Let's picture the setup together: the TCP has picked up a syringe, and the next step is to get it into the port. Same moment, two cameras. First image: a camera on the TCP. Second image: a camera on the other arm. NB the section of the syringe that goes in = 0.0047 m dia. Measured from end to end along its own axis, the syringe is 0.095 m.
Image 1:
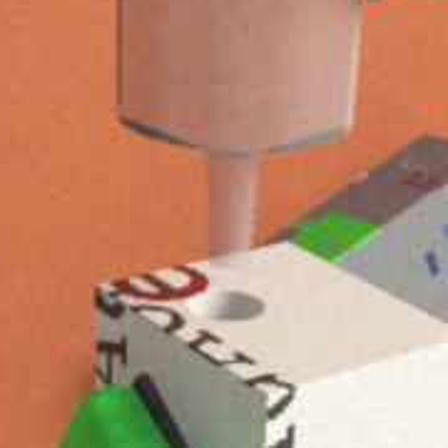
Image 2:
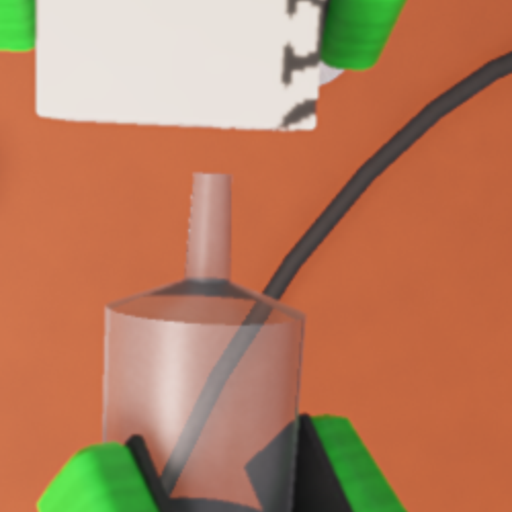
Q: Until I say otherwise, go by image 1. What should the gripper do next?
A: It's lined up and straight, so slide it straight in.
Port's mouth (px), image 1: [226, 305]
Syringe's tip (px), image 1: [228, 260]
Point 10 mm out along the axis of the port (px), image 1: [231, 203]
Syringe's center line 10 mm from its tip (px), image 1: [233, 154]
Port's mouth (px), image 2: [215, 126]
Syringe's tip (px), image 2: [213, 173]
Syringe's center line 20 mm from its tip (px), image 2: [202, 372]
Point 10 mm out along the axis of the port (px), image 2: [210, 230]
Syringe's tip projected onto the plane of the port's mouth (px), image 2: [215, 126]
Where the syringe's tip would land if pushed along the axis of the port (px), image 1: [226, 305]
